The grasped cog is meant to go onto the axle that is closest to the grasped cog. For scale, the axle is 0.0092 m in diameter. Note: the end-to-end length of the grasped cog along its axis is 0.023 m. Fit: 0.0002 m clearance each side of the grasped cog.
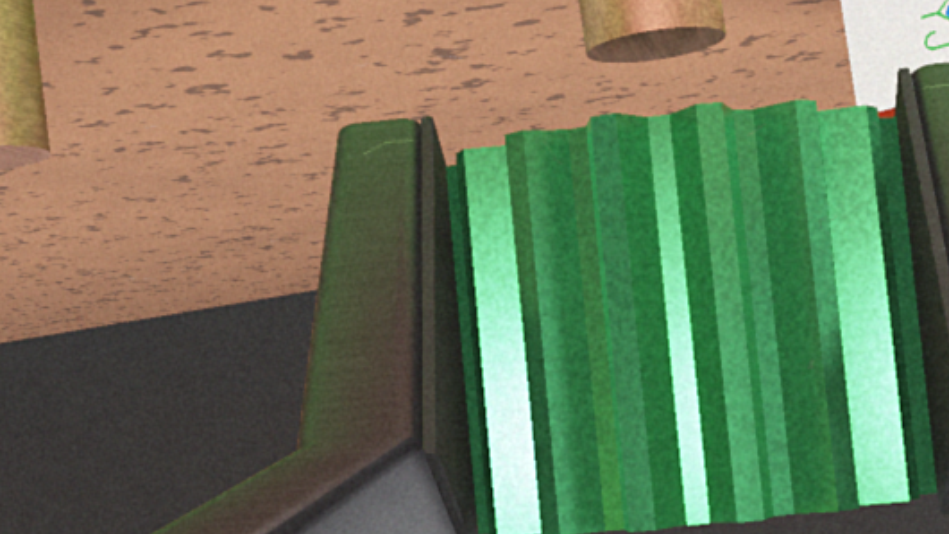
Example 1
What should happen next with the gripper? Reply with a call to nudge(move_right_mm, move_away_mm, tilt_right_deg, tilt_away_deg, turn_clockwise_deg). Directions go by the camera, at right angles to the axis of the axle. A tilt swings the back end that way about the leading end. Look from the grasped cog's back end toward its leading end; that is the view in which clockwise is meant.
nudge(0.0, -0.1, 2, 0, 0)
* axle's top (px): (656, 45)
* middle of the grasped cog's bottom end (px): (670, 147)
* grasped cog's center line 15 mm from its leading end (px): (693, 378)
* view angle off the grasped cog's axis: 81°
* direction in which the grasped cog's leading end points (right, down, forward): [-0.09, -0.99, 0.08]
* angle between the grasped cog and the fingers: 28°
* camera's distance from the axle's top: 11.4 cm
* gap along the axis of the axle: 6.7 mm
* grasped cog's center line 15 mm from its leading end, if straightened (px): (703, 377)
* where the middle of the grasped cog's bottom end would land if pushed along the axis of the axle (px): (656, 45)
